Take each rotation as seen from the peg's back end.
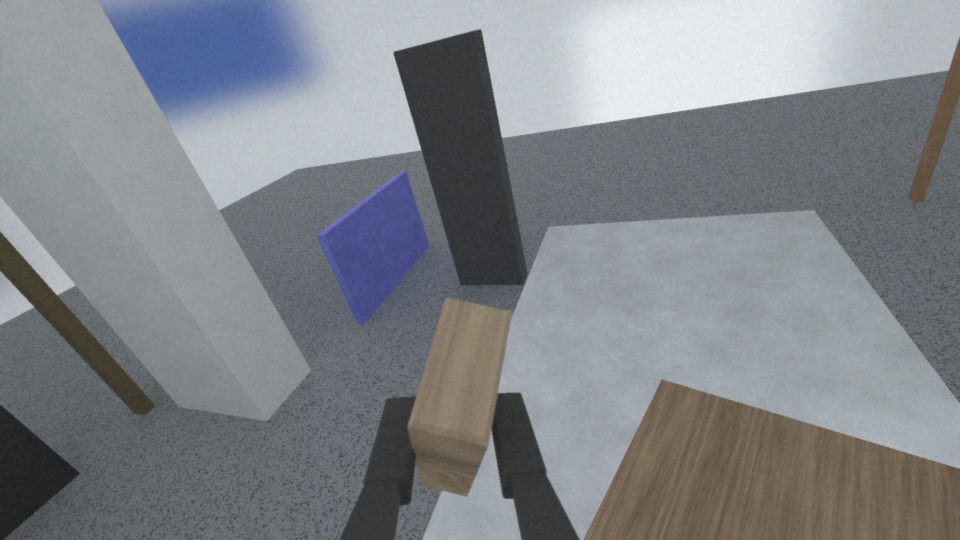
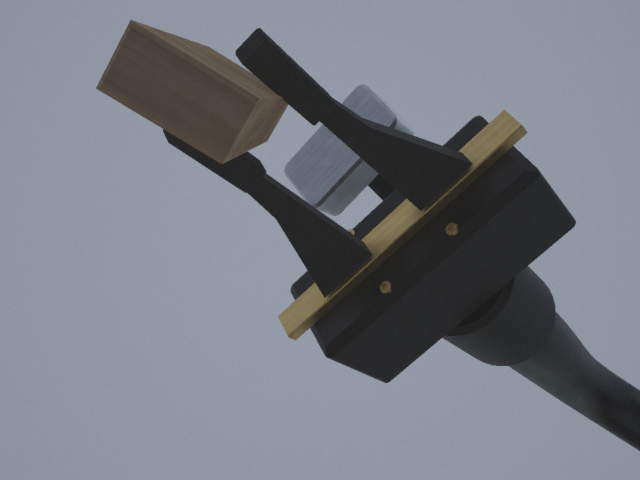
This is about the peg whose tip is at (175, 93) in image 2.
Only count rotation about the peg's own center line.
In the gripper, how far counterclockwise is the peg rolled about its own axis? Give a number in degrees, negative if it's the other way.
-14.8
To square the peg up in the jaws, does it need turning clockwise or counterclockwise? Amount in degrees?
14.8° counterclockwise
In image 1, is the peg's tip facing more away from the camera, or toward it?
away
